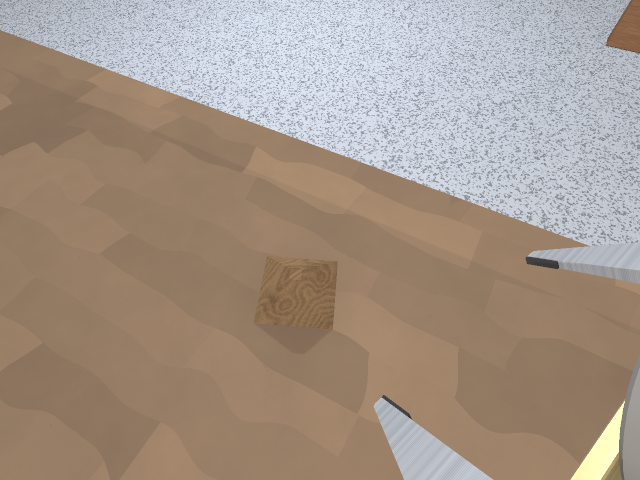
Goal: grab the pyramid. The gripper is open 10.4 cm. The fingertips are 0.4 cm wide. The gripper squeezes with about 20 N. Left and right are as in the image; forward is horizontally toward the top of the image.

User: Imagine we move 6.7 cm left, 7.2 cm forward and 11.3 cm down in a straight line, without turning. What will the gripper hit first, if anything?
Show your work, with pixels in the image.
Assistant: Path of the gripper's tip: (462, 322) to (322, 293)
Height above the table: 9.0 cm to -2.3 cm
After 11.8 cm, a finger hits the table at (286, 342).
Answer: The table
